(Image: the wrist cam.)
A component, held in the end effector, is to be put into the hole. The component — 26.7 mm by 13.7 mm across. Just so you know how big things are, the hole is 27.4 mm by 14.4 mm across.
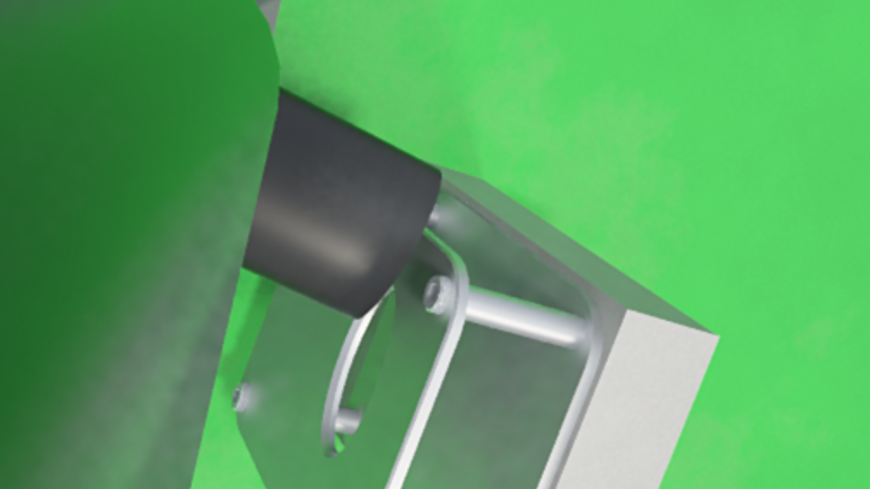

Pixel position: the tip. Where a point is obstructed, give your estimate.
(396, 243)

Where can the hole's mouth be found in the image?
(357, 368)

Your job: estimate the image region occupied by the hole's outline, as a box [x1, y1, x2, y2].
[324, 286, 391, 451]

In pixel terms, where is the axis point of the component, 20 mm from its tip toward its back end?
(284, 189)

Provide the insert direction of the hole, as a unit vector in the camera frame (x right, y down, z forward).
[0.87, 0.31, 0.39]

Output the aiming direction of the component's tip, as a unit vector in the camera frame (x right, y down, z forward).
[0.82, 0.45, 0.36]

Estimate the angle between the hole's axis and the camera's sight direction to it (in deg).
66°

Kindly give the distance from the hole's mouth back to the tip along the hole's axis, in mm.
2.1 mm

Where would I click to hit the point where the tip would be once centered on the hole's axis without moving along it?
(345, 365)

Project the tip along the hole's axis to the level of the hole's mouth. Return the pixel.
(408, 247)

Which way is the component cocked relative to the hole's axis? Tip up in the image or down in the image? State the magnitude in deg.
Down, 9°

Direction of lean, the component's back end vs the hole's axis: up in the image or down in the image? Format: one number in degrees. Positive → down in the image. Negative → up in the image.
-9

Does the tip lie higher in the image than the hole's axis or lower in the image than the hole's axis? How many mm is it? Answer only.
Higher, 19.9 mm

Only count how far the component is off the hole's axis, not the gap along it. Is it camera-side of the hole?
Yes.

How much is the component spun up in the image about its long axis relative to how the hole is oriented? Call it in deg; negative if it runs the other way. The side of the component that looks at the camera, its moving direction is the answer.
-4

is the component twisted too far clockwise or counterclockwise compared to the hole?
clockwise

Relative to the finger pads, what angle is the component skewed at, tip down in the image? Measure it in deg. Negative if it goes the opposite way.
+17

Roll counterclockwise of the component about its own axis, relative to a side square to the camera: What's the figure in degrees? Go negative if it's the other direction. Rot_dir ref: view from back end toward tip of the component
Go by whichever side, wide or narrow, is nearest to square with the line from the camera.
-12
